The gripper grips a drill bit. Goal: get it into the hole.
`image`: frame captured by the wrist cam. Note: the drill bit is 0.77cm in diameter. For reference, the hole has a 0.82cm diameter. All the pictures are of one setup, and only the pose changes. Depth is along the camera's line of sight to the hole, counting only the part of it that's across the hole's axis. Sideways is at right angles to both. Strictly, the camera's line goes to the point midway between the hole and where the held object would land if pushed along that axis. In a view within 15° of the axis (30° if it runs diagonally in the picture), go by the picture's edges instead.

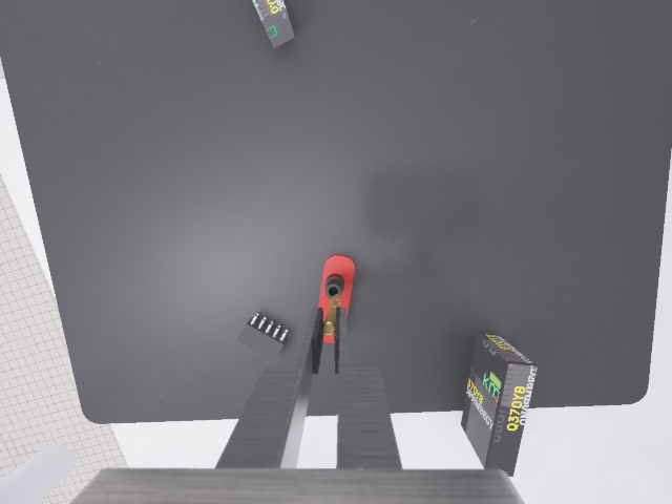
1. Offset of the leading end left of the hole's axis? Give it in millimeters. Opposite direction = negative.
-3.7

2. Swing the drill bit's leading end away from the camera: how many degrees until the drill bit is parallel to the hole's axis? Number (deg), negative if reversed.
-2
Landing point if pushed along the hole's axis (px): (337, 294)
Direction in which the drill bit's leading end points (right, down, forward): [0.08, -0.13, 0.99]

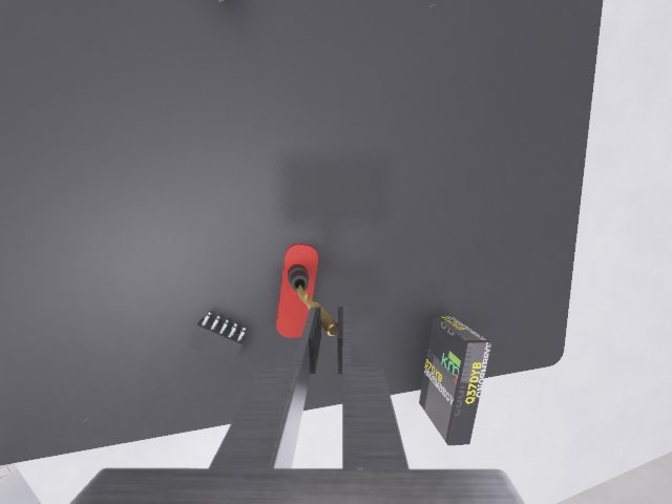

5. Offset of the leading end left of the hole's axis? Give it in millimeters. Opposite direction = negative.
0.9

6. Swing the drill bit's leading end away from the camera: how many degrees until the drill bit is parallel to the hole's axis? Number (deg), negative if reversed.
6
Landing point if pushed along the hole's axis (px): (299, 289)
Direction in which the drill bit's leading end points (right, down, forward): [-0.39, -0.25, 0.88]

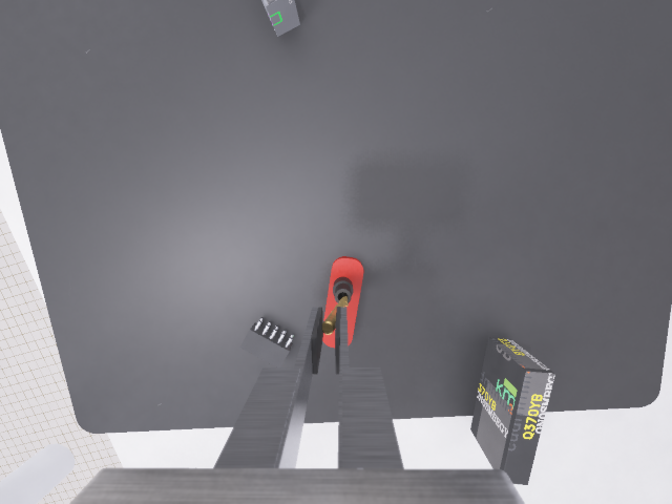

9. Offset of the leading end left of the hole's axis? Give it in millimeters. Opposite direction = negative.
-1.9

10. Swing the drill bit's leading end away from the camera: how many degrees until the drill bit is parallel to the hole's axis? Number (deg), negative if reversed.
-5
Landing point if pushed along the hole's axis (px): (345, 300)
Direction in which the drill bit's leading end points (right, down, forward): [0.19, -0.09, 0.98]

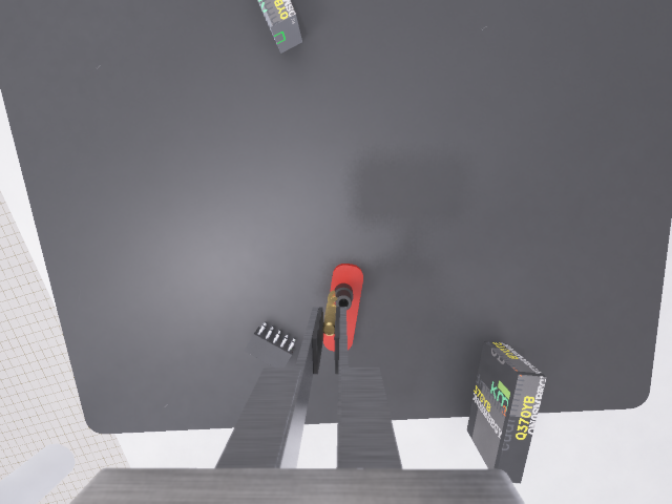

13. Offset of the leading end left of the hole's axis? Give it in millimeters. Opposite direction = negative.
8.6

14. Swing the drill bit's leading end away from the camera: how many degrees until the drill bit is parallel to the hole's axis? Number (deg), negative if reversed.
0
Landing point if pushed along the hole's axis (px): (333, 291)
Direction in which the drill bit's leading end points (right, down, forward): [0.03, -0.18, 0.98]

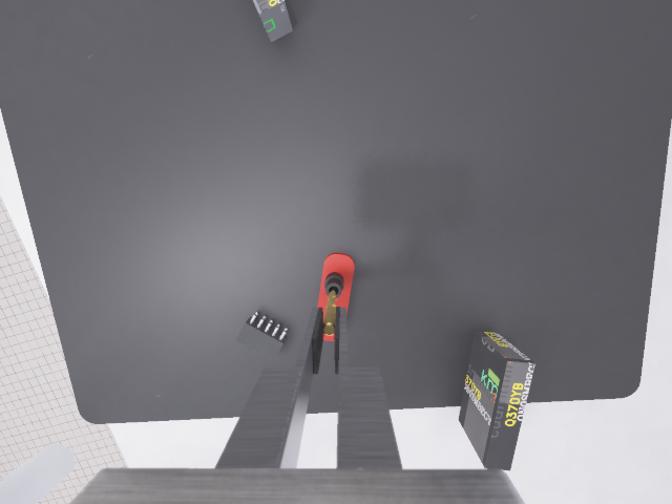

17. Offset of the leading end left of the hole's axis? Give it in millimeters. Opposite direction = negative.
0.0

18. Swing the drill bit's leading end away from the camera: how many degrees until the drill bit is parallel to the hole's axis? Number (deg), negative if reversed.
0
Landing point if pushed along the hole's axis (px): (333, 290)
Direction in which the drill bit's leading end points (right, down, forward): [0.03, -0.18, 0.98]

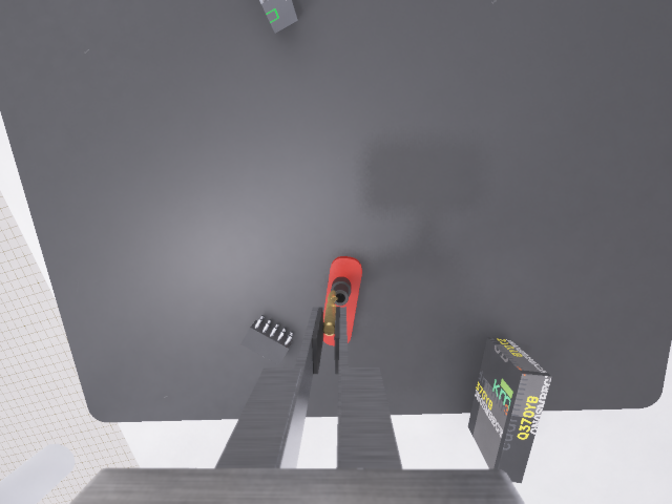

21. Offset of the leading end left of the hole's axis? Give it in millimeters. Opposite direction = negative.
5.9

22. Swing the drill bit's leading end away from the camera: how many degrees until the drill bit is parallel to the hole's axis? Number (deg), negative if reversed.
-2
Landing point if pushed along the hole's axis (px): (333, 294)
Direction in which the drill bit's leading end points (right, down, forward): [0.03, -0.18, 0.98]

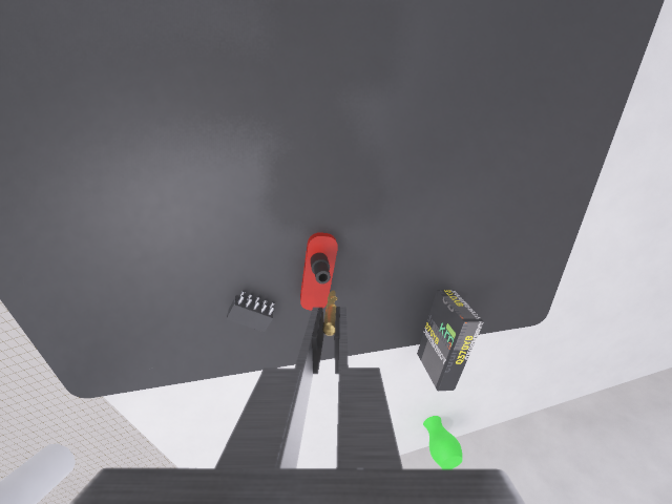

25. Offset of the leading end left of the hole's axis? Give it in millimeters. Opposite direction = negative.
-4.5

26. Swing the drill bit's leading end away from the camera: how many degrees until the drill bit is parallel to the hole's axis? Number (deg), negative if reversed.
-20
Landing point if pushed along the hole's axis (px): (327, 275)
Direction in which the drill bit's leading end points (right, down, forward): [0.03, -0.18, 0.98]

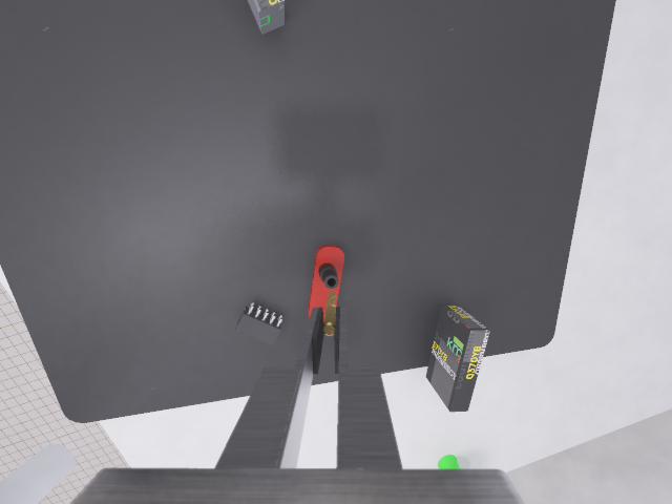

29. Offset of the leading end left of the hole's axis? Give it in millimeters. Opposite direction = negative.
2.9

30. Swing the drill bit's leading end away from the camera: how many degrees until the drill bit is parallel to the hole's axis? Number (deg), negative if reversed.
-10
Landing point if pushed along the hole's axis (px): (326, 278)
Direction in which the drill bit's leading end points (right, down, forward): [0.03, -0.18, 0.98]
